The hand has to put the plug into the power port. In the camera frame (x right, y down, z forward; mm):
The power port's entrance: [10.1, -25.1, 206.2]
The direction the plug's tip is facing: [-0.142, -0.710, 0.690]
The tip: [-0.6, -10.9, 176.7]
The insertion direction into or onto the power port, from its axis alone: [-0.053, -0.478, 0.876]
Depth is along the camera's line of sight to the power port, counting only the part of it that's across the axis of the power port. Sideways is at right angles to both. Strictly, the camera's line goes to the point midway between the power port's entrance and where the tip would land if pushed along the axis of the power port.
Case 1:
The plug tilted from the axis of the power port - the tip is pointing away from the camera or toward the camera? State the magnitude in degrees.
Toward, 18°

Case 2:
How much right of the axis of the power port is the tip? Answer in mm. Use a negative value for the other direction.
-12.0

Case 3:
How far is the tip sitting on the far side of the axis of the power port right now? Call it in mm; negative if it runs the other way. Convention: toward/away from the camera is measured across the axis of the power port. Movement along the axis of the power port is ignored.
-4.0

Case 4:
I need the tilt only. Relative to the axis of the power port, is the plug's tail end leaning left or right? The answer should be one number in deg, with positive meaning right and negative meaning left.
2
